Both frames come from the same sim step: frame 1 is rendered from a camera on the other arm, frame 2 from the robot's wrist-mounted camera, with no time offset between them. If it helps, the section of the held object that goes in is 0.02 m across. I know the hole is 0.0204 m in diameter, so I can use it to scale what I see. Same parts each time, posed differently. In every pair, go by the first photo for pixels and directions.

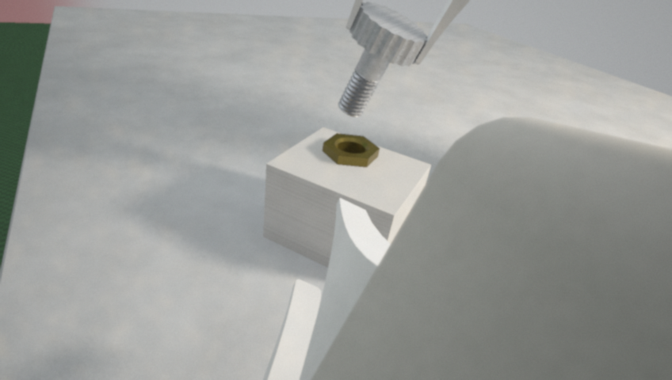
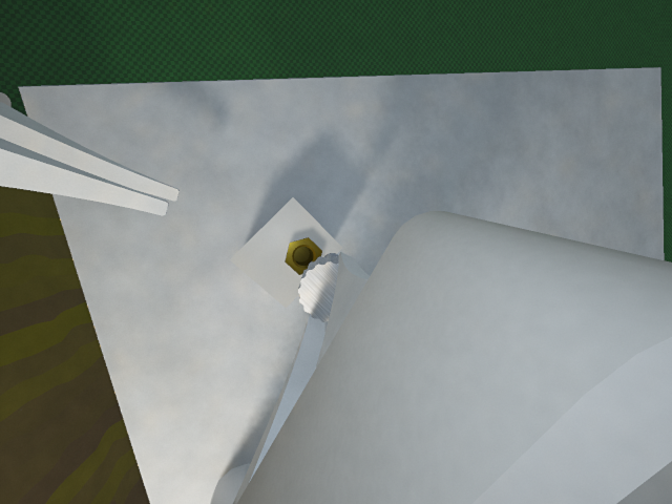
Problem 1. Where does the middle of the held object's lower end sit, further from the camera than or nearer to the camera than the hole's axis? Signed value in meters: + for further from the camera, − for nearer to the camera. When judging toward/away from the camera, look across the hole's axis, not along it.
0.026

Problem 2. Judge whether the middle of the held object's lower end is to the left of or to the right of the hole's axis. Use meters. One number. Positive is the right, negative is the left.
-0.006

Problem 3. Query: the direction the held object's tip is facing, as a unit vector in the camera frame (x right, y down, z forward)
[-0.39, 0.68, 0.62]

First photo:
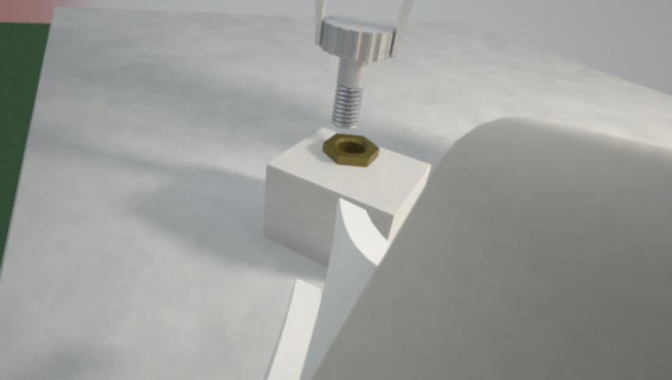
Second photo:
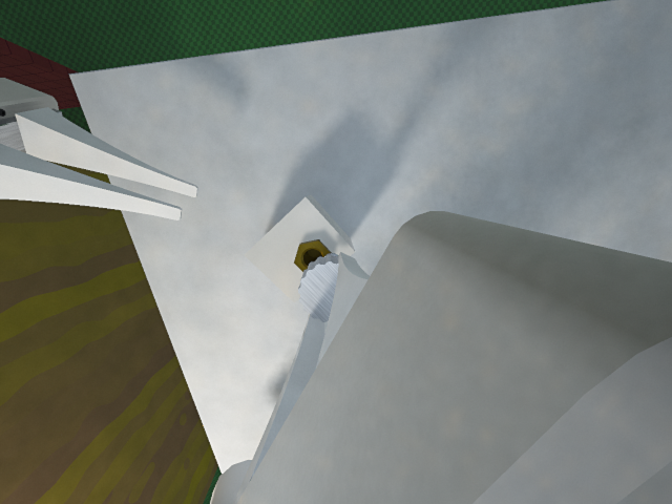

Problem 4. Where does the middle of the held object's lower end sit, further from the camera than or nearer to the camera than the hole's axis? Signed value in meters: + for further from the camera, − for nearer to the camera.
0.018

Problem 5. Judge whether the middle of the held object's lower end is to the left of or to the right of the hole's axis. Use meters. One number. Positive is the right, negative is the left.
-0.008

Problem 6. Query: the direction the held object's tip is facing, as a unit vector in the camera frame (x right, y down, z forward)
[-0.13, 0.83, 0.54]

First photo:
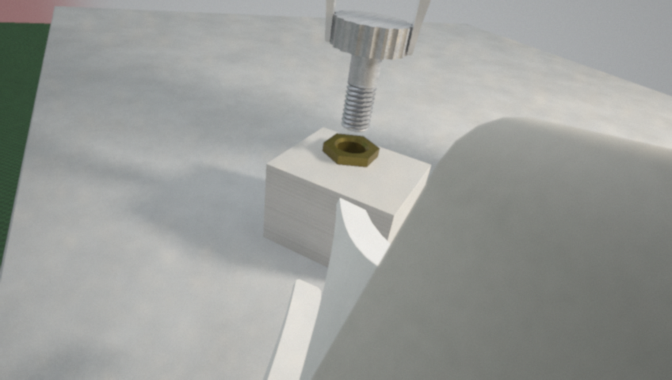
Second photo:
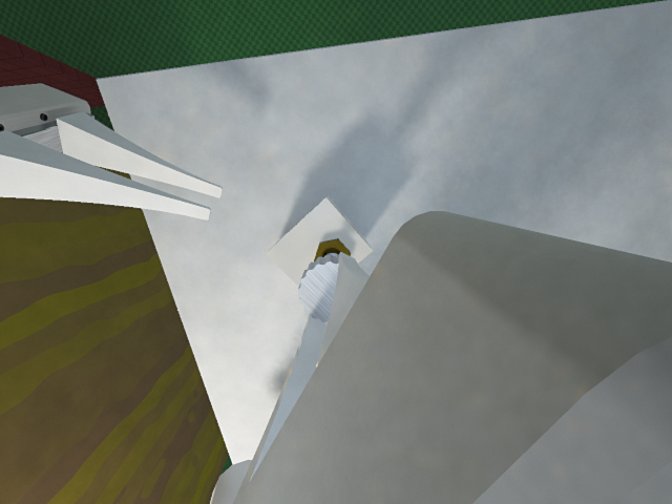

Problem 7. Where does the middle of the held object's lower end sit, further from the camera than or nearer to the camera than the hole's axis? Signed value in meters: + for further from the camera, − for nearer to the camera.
0.000

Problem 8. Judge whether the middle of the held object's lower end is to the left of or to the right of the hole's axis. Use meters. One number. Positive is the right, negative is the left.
0.000

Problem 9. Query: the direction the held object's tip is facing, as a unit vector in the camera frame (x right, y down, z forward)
[-0.13, 0.83, 0.54]

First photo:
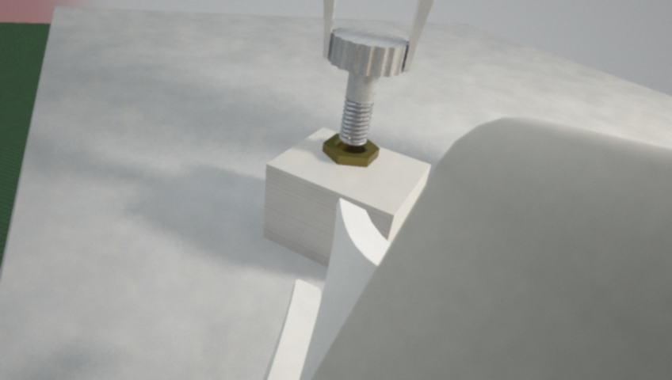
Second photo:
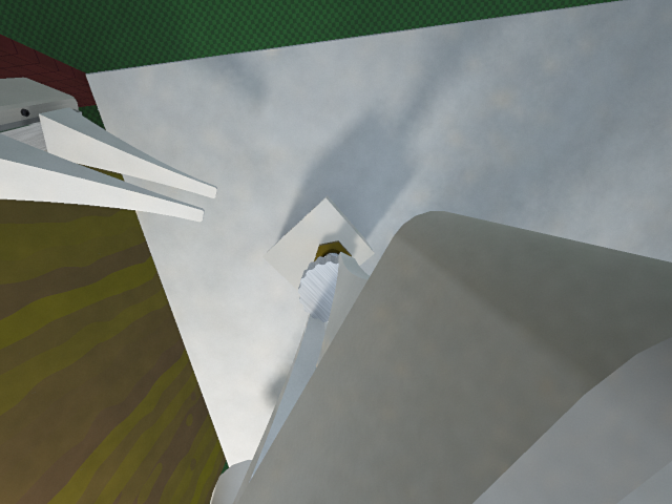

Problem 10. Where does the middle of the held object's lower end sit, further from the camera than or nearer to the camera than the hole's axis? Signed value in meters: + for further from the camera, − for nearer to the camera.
0.000

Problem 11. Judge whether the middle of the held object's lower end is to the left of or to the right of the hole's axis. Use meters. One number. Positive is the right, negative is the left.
0.000

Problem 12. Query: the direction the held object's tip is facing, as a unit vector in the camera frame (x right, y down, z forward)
[-0.13, 0.83, 0.54]

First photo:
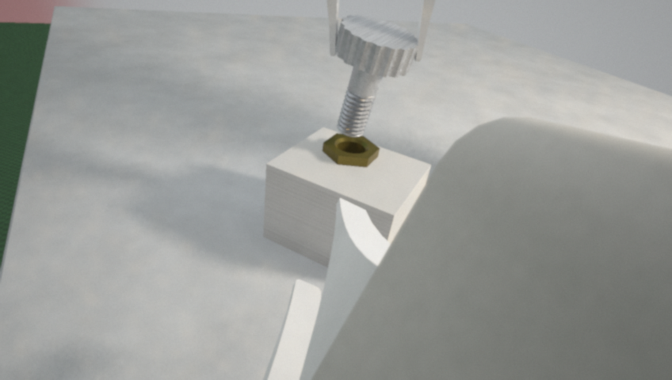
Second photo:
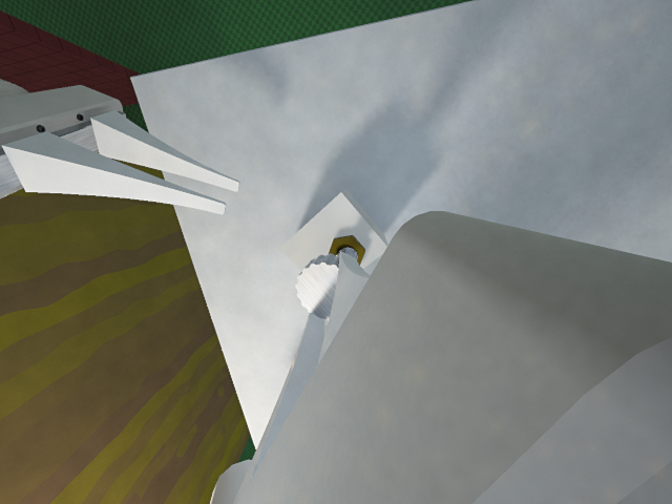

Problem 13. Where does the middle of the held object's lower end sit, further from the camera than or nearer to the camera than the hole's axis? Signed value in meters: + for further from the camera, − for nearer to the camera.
0.002

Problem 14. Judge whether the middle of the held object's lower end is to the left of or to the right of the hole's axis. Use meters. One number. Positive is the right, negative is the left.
-0.003

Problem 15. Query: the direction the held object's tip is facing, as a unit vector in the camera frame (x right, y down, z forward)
[-0.24, 0.73, 0.64]

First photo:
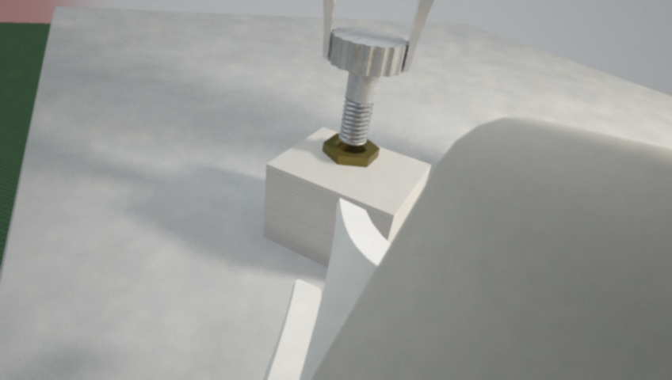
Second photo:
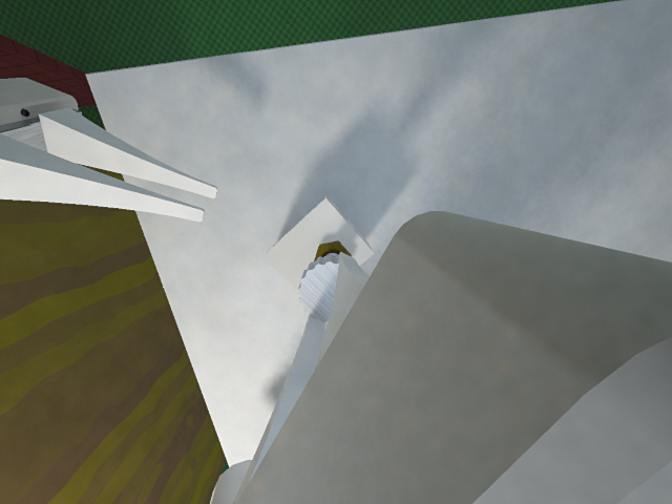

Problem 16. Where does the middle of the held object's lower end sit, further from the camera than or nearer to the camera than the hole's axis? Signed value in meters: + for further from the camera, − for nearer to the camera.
0.000

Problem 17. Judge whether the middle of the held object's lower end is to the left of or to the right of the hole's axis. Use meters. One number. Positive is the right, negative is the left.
0.000

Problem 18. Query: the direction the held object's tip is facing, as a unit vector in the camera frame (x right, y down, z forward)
[-0.13, 0.83, 0.54]
